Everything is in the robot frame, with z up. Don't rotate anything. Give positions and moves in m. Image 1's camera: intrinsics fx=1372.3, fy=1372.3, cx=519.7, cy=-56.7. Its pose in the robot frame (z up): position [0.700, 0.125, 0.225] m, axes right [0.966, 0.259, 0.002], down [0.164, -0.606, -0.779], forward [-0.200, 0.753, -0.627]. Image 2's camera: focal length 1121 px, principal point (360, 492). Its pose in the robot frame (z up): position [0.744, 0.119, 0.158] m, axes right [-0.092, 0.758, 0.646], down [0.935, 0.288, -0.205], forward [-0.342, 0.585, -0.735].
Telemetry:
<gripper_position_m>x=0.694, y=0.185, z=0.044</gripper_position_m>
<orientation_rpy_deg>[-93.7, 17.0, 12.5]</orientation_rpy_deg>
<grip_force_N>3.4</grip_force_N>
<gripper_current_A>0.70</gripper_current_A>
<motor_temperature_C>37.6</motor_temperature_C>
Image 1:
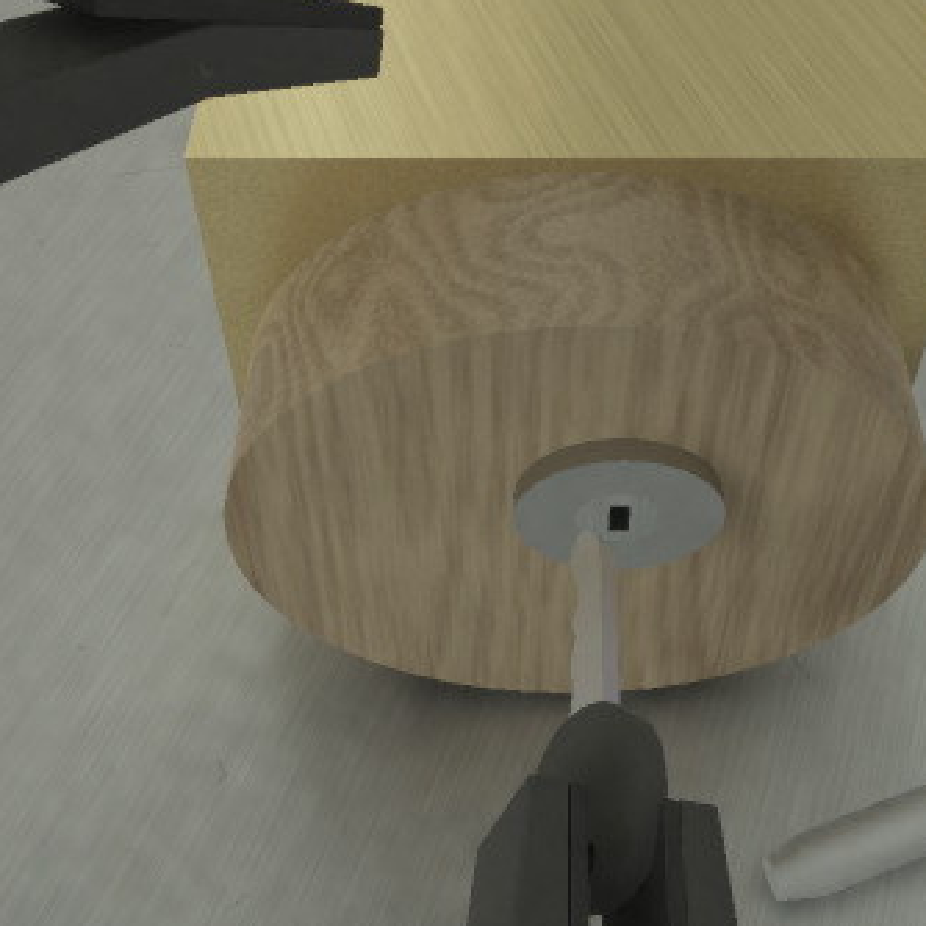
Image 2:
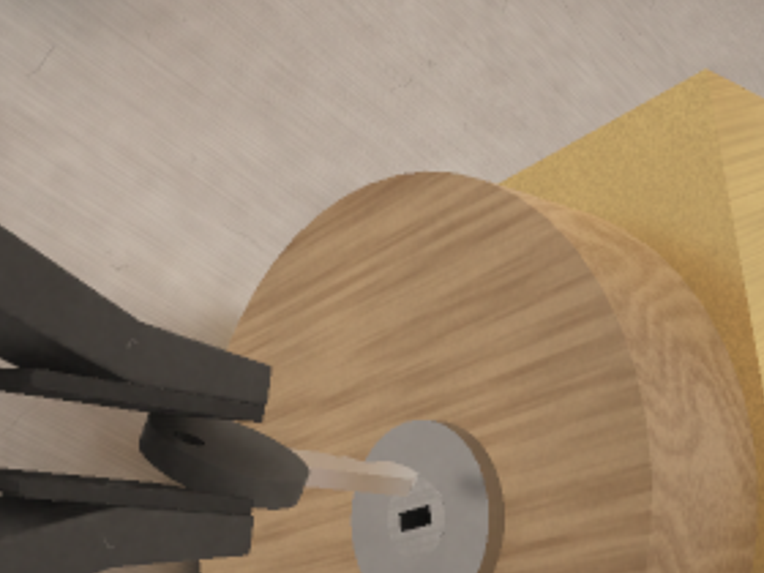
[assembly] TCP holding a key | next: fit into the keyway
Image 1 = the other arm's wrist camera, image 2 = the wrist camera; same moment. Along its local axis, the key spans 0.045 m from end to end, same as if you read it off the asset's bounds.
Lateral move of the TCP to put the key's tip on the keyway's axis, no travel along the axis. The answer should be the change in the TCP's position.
x=0.004, y=0.001, z=-0.006
